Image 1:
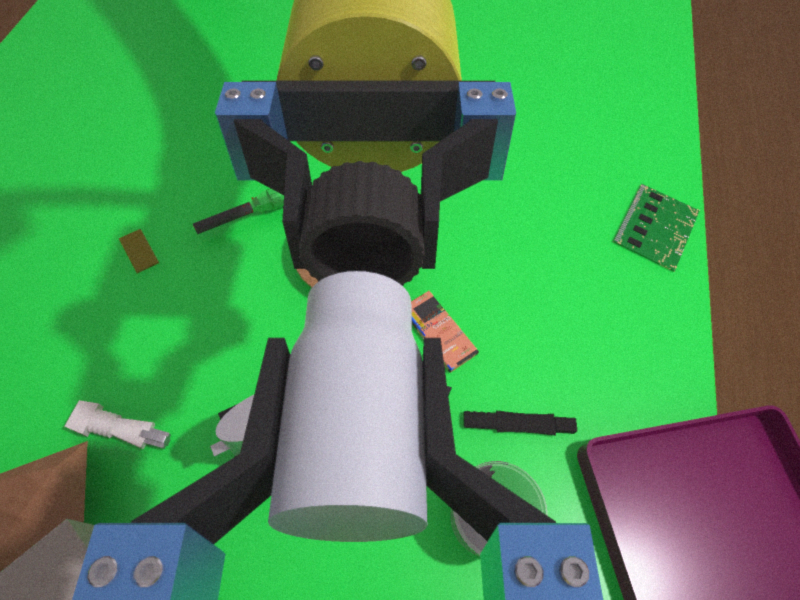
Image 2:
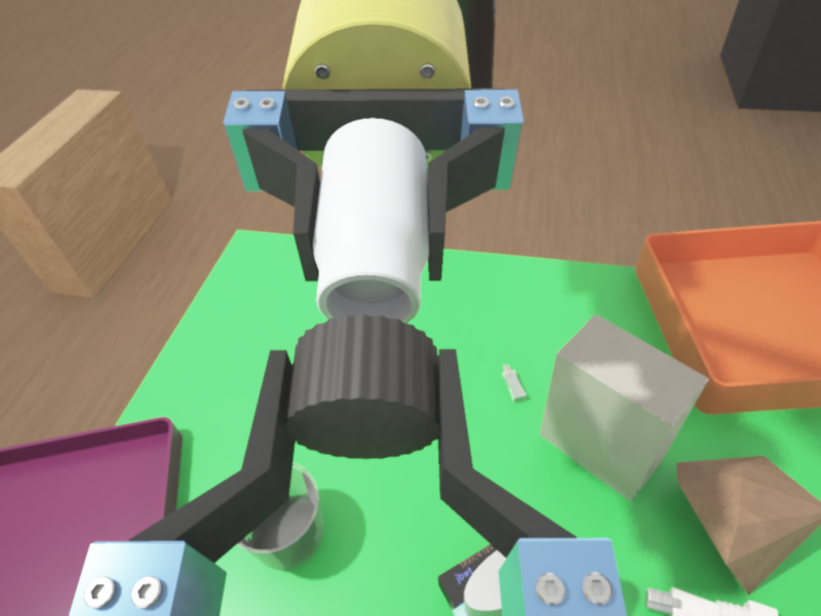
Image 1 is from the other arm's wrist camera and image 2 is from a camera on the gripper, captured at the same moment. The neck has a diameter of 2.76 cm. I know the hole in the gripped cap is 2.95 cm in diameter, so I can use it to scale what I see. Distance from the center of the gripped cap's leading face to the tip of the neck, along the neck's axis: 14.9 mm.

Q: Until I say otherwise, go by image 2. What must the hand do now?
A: It's lined up and straight, so guide it straight on.
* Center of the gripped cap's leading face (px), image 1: x=362, y=258
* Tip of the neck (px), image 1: x=359, y=301
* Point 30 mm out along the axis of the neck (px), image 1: x=364, y=219
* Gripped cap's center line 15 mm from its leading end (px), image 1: x=364, y=219
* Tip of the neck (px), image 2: x=369, y=305
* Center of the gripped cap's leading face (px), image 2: x=366, y=354
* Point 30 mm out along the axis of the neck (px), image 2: x=364, y=410
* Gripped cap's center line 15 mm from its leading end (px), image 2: x=364, y=410
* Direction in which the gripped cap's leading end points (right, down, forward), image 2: [-0.01, -0.82, 0.57]
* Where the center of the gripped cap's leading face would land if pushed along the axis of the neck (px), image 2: x=369, y=305
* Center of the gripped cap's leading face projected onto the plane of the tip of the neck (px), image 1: x=359, y=301
